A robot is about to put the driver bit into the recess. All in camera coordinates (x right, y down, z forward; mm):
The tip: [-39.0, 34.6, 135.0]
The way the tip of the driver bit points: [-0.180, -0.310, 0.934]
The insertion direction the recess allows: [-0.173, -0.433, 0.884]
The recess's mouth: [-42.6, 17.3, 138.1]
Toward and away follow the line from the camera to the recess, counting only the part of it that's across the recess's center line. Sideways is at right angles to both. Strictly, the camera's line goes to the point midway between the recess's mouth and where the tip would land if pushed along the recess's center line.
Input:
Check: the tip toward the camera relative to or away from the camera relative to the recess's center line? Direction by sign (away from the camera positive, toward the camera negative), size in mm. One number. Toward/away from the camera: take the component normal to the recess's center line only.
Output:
13.3
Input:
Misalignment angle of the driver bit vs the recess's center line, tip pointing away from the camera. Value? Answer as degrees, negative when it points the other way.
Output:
7.5
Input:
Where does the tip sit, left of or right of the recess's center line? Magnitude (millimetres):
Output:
5.2 mm right
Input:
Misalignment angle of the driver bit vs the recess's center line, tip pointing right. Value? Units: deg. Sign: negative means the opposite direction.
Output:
1.4
